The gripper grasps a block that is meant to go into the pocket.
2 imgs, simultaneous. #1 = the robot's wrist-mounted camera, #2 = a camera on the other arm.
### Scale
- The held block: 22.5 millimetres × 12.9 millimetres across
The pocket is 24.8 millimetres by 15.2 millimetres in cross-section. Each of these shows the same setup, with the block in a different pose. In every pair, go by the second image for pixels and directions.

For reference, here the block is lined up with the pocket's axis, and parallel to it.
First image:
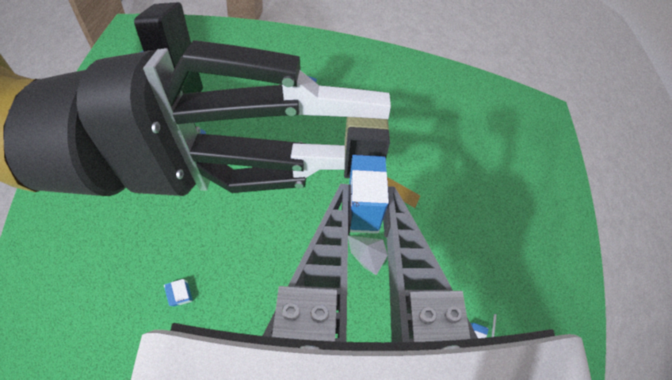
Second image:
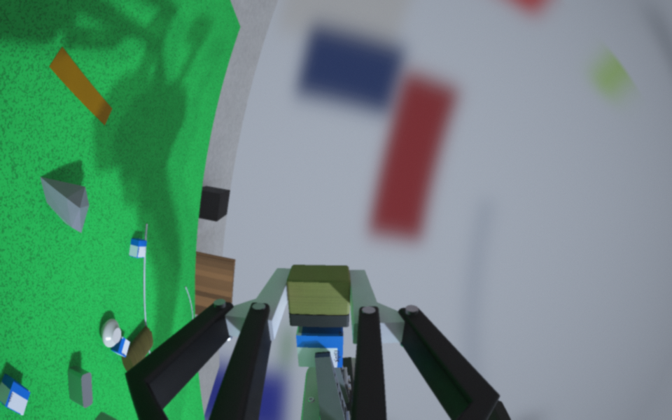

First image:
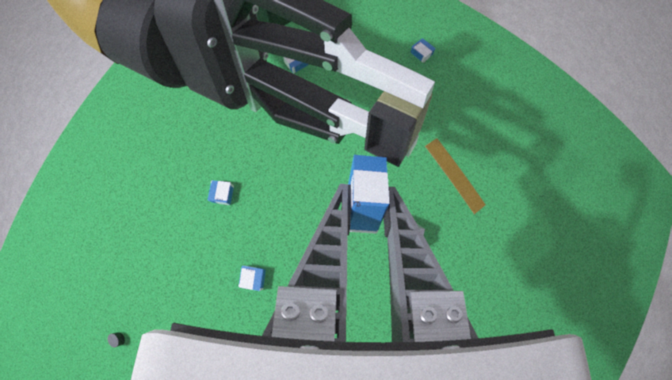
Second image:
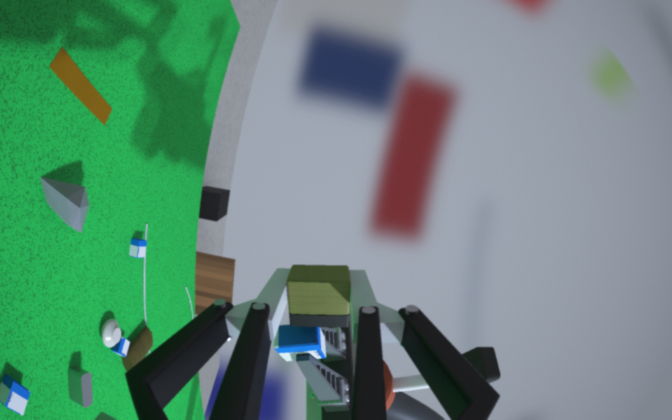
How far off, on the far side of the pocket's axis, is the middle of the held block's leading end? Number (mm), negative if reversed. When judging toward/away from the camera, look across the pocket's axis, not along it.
-1.0
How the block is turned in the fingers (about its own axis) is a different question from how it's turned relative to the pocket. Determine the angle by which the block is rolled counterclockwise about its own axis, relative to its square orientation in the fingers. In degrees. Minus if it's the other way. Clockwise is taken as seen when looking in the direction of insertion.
-3
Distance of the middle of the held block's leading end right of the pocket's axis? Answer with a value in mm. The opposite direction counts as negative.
-12.6
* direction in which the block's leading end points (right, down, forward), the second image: [-0.14, -0.75, -0.65]

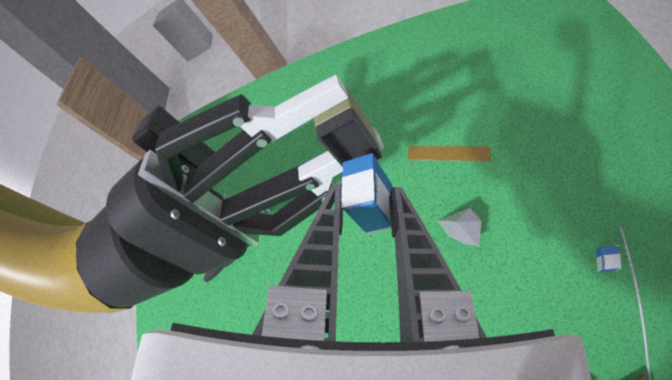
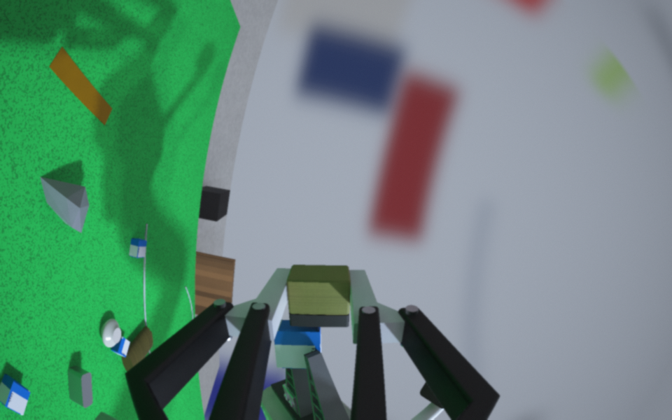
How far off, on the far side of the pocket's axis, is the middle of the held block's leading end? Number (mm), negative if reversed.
2.4
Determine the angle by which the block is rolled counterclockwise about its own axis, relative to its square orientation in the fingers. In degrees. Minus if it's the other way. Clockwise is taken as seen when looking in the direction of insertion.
30
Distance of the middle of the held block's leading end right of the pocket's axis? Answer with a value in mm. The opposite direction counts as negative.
-11.1
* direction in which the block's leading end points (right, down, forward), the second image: [-0.01, -1.00, -0.01]
